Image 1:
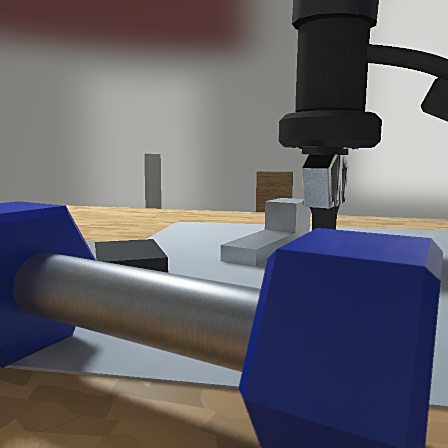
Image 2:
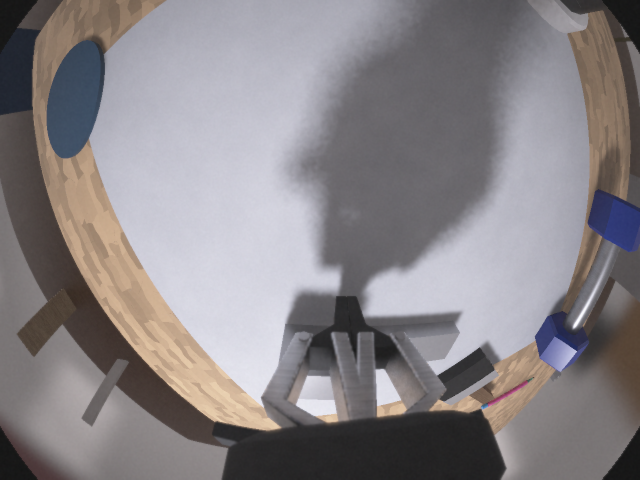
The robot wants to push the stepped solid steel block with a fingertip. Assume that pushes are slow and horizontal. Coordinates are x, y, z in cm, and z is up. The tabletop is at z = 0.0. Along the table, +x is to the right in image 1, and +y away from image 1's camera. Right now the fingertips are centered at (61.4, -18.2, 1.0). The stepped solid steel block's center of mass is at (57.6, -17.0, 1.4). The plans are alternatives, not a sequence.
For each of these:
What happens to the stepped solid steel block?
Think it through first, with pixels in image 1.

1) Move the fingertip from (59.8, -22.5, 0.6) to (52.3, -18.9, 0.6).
Center of mass: (277, 230)
Path: (315, 253) to (217, 242)
Looking along the push, its line passes 4.0 cm left of the center of mass.
Pushing on the left turns it clockwise.
Answer: It slides, and turns clockwise by about 45° (seen from above).

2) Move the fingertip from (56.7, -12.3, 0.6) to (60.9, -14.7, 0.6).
Center of mass: (277, 230)
Path: (262, 229) to (309, 234)
Looking along the push, its line passes 3.7 cm left of the center of mass.
Pushing on the left turns it clockwise.
Answer: It slides, and turns clockwise by about 35° (seen from above).

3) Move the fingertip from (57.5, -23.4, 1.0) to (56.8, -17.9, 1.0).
Center of mass: (277, 230)
Path: (287, 251) to (269, 236)
Looking along the push, its line passes 1.0 cm left of the center of mass.
Pushing on the left turns it clockwise.
Answer: It slides, and turns clockwise by about 25° (seen from above).

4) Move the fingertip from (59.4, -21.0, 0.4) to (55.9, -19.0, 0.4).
Center of mass: (277, 230)
Path: (305, 251) to (260, 245)
Looking along the push, its line passes 2.5 cm left of the center of mass.
Pushing on the left turns it clockwise.
Answer: It slides, and turns clockwise by about 30° (seen from above).

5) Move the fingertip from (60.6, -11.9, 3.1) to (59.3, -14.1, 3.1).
Center of mass: (277, 230)
Path: (301, 205) to (292, 207)
The line of the push goes through the center of mass.
That leaves almost no lever to turn it.
Answer: It slides along with almost no turn.
